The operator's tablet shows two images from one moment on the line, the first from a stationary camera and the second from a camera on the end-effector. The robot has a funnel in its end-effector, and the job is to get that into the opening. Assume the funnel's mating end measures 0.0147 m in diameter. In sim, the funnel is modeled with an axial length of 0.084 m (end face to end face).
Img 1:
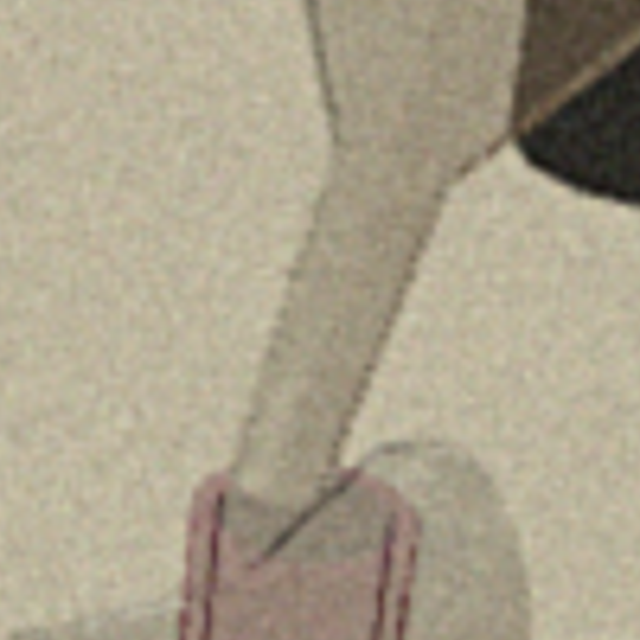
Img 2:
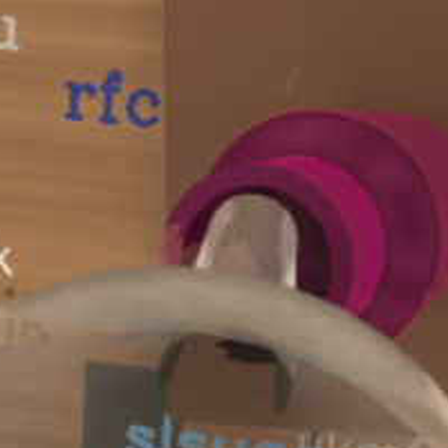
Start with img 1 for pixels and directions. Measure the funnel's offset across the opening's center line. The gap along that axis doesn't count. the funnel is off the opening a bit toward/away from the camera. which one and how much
toward, 0.9 mm
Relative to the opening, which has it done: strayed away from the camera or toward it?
toward
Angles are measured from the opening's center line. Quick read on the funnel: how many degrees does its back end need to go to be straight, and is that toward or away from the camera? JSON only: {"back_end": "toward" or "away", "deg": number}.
{"back_end": "toward", "deg": 14}
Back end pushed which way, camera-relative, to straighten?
Toward the camera.
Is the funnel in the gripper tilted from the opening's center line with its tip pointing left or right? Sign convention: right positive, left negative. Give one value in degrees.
-13
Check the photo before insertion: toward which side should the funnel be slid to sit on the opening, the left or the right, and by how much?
The right, 4.2 mm
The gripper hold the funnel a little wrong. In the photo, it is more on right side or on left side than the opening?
Left side
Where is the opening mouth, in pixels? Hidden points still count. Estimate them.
(305, 515)
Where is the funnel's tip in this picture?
(272, 487)
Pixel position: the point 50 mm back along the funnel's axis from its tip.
(419, 90)
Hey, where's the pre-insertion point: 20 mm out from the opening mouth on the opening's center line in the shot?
(322, 368)
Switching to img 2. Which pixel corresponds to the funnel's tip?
(253, 236)
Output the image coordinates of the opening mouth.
(255, 265)
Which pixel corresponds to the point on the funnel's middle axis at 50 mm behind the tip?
(217, 419)
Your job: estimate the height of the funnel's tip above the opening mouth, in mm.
3.8 mm
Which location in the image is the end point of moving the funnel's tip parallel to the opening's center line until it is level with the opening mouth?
(259, 234)
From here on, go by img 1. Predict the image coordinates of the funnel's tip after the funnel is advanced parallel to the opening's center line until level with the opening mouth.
(269, 515)
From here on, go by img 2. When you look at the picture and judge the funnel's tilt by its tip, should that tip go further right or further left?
The tip should go further right.
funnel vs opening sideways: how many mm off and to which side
0.6 mm, right
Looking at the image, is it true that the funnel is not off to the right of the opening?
No
